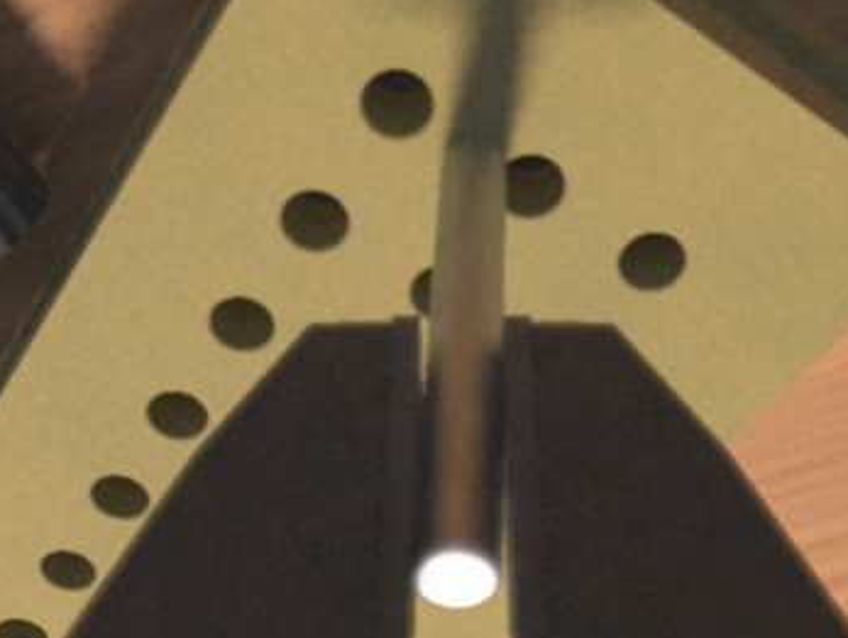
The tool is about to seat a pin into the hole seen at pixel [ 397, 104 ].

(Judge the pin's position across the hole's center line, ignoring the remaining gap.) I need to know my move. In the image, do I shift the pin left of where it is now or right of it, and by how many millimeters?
Left of it, 6 mm

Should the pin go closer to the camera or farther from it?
Closer

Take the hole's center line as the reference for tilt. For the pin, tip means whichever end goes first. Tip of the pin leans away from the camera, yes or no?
No

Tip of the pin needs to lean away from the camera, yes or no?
Yes

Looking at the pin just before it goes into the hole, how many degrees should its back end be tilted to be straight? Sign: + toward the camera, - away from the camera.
+2°
